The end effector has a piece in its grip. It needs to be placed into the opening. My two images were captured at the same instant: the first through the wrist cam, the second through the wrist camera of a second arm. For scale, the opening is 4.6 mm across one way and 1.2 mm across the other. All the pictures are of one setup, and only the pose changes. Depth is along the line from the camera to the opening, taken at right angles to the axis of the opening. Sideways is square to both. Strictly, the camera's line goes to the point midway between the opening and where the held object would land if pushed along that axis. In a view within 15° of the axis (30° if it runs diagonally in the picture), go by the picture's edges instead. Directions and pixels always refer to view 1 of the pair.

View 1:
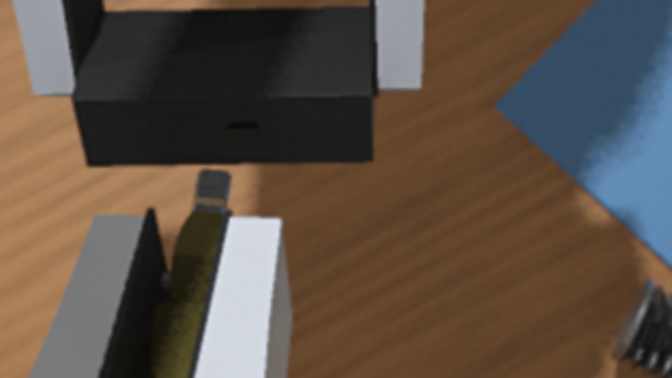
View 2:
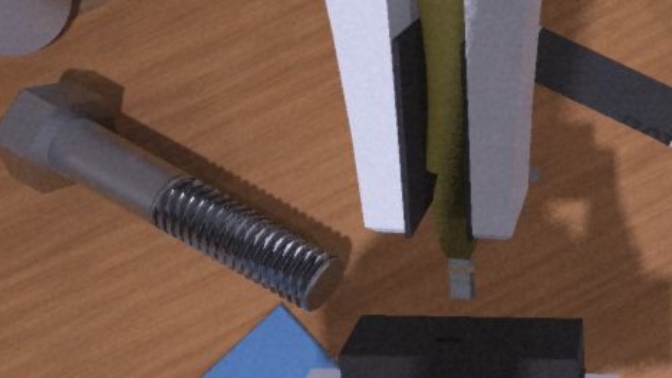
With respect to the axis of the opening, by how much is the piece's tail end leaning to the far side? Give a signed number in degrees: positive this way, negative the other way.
5
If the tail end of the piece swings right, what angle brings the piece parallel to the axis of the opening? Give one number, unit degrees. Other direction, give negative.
0
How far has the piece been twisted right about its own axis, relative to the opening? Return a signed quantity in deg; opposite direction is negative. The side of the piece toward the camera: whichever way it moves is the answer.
9
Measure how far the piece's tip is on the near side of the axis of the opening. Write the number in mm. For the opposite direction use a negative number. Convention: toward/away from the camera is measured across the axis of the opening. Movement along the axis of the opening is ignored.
-1.5

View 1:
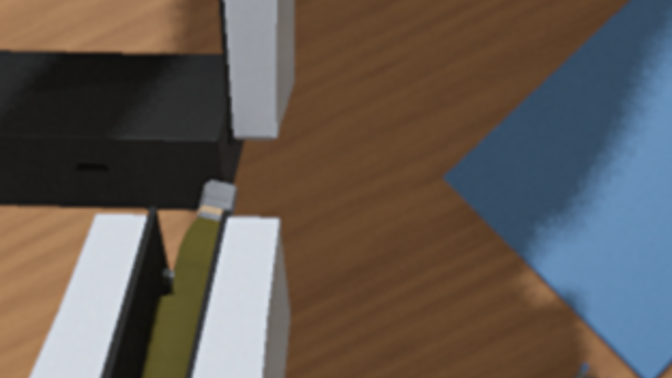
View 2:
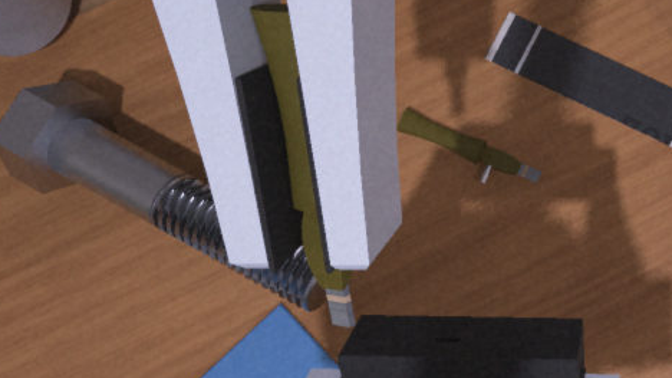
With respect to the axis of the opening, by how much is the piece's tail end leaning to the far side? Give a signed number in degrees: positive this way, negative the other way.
1
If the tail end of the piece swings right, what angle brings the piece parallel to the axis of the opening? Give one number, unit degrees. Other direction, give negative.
-1
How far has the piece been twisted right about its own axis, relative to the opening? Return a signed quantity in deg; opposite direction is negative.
15

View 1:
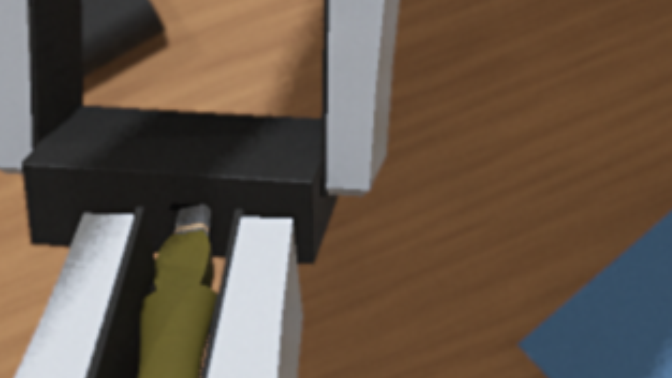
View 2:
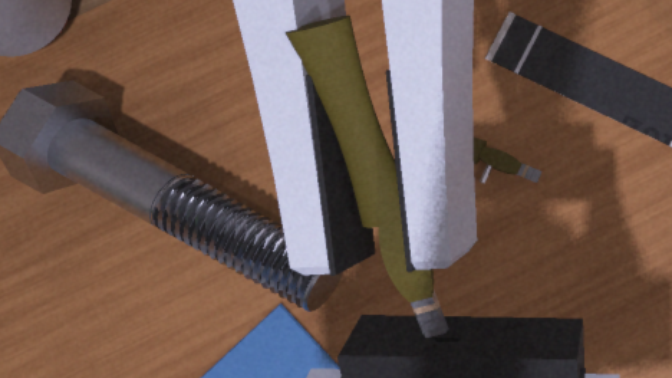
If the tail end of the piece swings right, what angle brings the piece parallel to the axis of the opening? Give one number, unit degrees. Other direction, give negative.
-10
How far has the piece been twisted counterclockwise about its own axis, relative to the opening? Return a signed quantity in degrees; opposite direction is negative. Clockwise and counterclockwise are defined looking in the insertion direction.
10
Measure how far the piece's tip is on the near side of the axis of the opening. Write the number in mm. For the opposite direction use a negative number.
1.4

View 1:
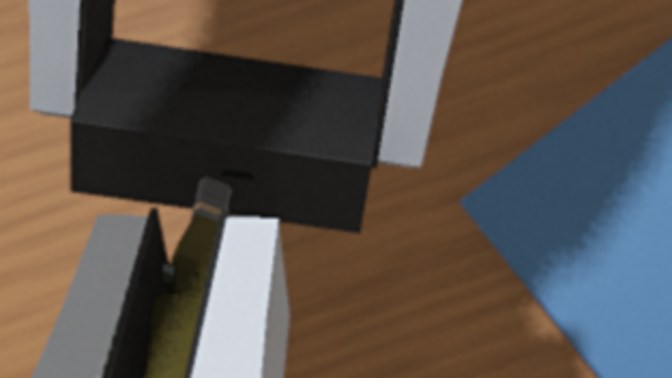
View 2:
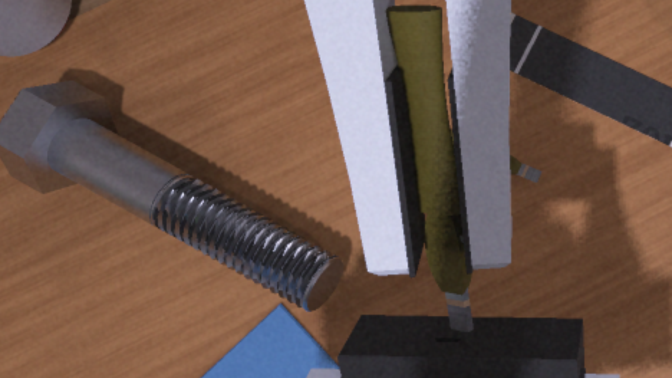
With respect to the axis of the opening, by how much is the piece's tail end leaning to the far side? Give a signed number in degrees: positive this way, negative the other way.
2
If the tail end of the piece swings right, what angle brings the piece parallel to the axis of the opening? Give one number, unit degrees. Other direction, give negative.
-3
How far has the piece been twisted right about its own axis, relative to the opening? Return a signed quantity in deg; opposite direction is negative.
20
